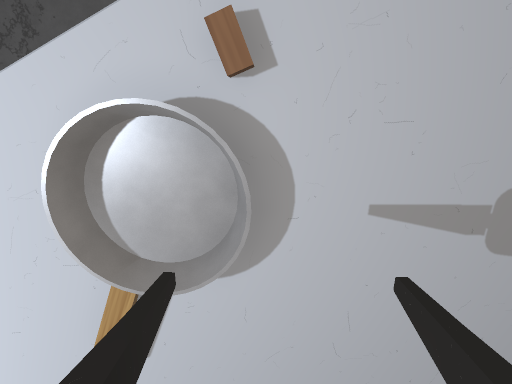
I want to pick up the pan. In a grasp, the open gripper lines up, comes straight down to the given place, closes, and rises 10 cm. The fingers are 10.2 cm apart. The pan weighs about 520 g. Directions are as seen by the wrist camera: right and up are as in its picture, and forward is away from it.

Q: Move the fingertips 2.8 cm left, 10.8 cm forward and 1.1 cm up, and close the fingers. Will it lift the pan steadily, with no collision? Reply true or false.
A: false

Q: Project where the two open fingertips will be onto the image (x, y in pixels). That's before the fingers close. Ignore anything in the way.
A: [178, 227] and [299, 229]
